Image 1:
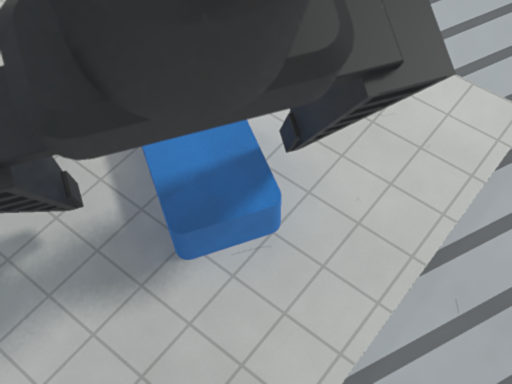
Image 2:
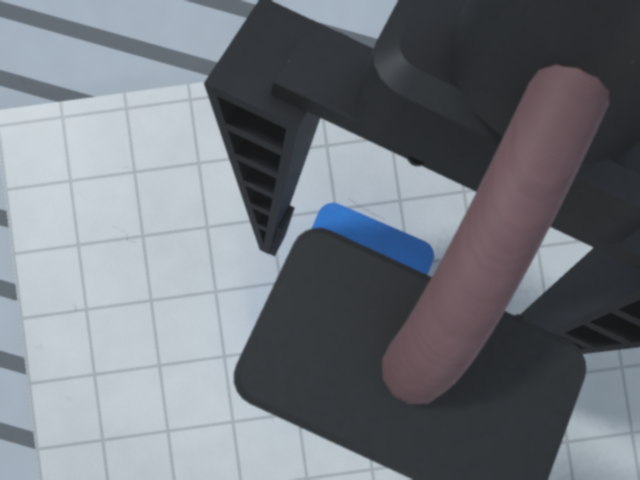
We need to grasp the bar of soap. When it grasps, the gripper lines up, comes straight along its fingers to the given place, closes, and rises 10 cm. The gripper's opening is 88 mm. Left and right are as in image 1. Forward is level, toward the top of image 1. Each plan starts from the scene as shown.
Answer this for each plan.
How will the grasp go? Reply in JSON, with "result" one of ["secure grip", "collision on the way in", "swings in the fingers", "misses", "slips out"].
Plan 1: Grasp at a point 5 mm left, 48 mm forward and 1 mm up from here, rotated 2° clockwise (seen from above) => {"result": "misses"}
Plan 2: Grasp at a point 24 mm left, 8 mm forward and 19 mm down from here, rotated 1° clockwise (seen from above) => {"result": "collision on the way in"}
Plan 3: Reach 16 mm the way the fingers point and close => {"result": "secure grip"}
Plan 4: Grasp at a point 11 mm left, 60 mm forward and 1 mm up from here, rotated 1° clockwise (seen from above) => {"result": "misses"}
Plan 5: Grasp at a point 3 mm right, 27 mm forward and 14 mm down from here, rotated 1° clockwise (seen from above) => {"result": "secure grip"}
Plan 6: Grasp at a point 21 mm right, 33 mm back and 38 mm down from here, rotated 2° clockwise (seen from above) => {"result": "collision on the way in"}
